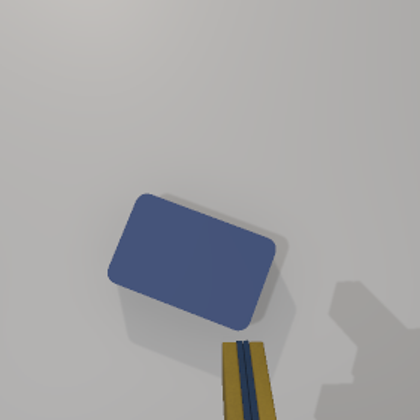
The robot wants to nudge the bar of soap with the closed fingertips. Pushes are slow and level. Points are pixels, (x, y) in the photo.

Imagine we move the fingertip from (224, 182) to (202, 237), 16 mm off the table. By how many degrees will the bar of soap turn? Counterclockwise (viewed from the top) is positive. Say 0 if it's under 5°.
0
